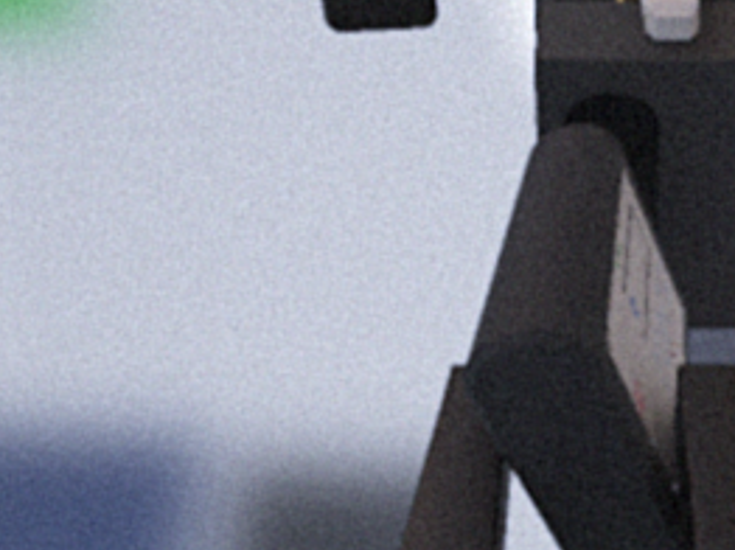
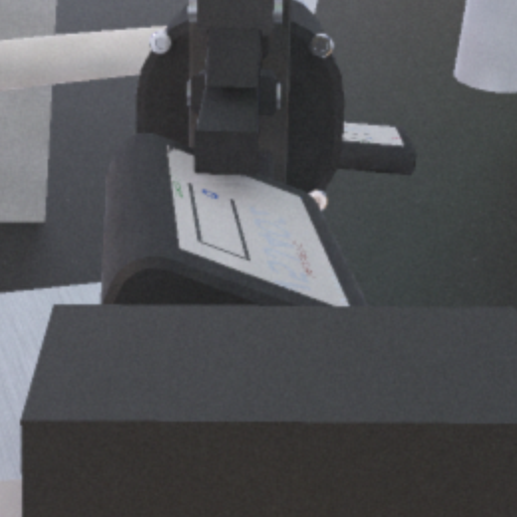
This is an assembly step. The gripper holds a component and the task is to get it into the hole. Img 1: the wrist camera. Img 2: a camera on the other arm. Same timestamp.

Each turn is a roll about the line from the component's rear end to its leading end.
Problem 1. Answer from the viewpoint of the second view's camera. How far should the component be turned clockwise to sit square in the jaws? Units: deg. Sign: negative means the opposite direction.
-22
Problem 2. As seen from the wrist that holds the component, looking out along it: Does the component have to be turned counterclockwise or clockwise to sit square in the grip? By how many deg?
22° clockwise
